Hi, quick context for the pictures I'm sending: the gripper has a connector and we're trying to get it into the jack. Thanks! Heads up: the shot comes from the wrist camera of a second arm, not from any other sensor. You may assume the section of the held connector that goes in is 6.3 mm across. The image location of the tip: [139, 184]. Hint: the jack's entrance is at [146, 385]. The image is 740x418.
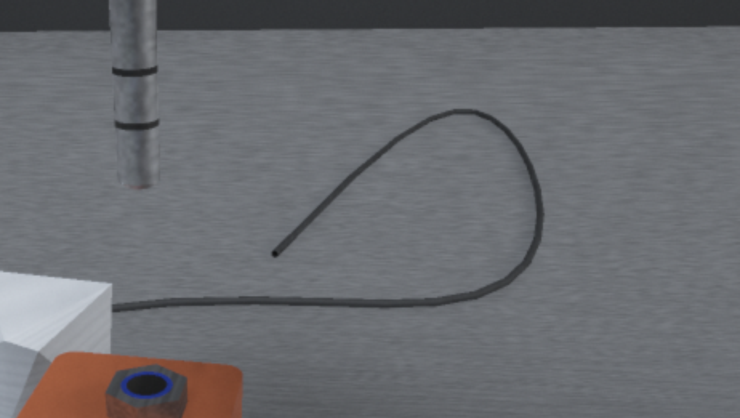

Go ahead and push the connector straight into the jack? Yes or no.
Yes. It's lined up and straight, so guide it straight in.
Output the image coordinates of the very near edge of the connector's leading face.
[139, 189]
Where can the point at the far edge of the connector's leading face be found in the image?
[139, 179]
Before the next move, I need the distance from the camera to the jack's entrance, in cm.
15.4 cm
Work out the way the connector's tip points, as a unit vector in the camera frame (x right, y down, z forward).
[0.03, 0.90, 0.43]
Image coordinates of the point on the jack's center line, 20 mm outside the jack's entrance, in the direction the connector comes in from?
[142, 273]
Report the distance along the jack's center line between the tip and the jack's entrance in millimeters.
34 mm
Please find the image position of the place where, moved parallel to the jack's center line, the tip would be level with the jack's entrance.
[146, 384]
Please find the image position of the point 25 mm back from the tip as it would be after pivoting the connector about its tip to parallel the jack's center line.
[132, 8]
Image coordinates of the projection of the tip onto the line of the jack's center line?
[139, 184]
